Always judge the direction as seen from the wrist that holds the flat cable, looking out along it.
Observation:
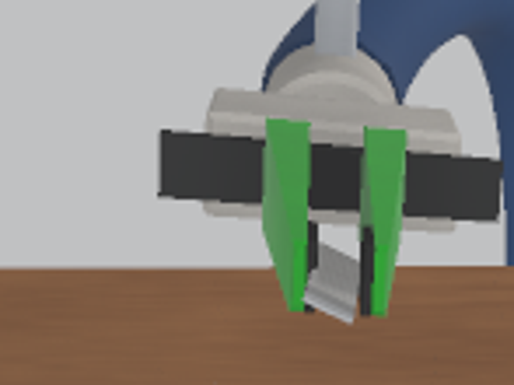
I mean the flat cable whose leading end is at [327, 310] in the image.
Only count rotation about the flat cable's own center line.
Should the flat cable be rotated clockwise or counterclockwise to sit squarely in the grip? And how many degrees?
clockwise, 23.2 degrees
